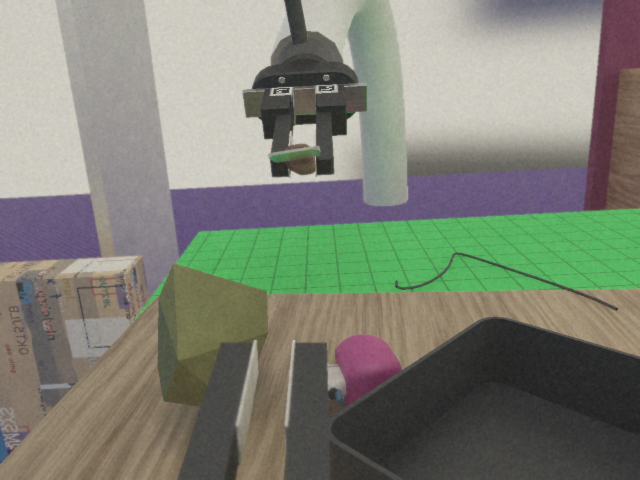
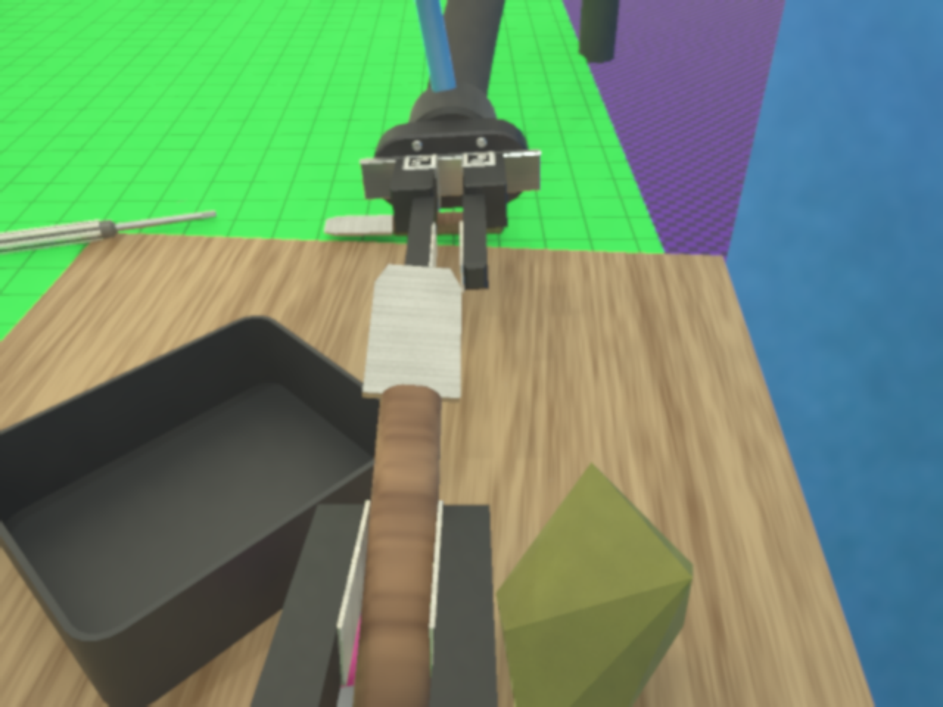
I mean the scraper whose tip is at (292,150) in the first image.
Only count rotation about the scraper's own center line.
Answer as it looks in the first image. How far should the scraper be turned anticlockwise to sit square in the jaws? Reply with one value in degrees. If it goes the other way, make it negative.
-6
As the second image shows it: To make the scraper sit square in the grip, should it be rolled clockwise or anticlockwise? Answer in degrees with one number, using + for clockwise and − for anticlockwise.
-6
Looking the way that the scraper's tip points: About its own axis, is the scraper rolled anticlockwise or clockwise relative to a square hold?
Clockwise
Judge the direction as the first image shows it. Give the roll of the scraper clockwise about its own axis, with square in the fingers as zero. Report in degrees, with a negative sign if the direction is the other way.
-6
